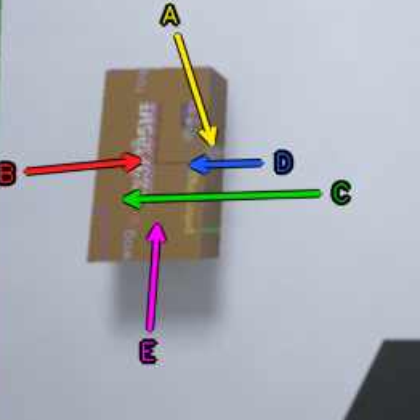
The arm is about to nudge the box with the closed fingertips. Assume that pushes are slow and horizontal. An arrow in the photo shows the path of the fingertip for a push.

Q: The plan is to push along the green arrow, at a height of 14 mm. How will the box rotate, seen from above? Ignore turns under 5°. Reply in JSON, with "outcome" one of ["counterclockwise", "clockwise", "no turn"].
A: {"outcome": "clockwise"}
